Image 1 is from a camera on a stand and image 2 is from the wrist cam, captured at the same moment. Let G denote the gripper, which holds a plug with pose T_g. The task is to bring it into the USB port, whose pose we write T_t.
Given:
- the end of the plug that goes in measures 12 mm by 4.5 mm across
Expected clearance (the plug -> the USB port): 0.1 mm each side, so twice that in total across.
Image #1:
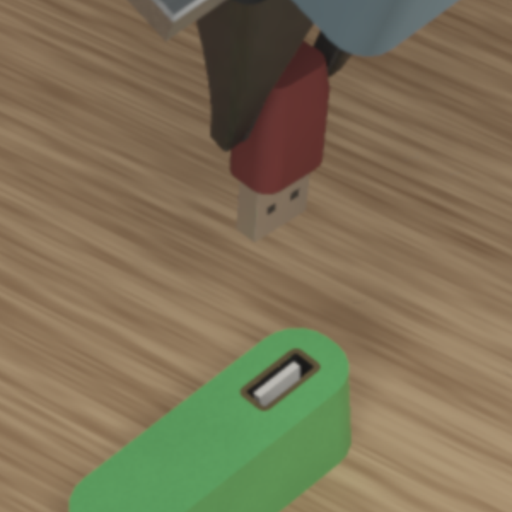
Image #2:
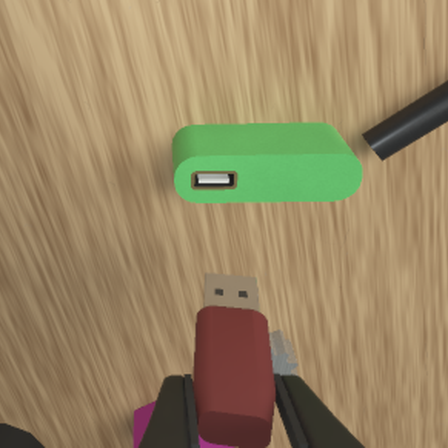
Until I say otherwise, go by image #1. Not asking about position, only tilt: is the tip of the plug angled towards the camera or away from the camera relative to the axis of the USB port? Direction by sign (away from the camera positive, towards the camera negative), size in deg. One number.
-4
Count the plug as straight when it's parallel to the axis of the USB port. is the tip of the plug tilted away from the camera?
no
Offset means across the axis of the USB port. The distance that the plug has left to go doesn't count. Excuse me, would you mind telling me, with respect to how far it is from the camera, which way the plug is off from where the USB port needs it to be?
Too far from the camera
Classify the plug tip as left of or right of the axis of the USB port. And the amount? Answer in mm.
right, 0.2 mm
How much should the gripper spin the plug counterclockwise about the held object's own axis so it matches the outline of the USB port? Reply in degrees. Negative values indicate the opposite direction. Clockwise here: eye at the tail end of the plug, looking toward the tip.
0
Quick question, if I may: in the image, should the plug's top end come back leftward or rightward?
It should come back 6° leftward.
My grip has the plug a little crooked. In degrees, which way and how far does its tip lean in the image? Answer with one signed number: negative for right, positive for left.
6°
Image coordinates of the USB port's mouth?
(280, 379)
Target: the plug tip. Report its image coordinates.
(271, 220)
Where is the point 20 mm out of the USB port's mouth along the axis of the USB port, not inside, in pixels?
(275, 304)
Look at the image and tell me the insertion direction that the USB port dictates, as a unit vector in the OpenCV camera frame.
[0.08, 0.66, 0.74]
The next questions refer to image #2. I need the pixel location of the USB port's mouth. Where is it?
(214, 180)
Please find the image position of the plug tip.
(230, 281)
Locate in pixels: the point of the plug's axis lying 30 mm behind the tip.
(233, 409)
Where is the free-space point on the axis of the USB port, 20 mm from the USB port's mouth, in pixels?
(222, 223)
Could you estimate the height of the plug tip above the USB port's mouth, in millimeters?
39.6 mm
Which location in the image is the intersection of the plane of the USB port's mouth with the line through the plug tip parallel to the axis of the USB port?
(210, 182)
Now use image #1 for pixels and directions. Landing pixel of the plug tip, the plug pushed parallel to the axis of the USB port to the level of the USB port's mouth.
(281, 374)
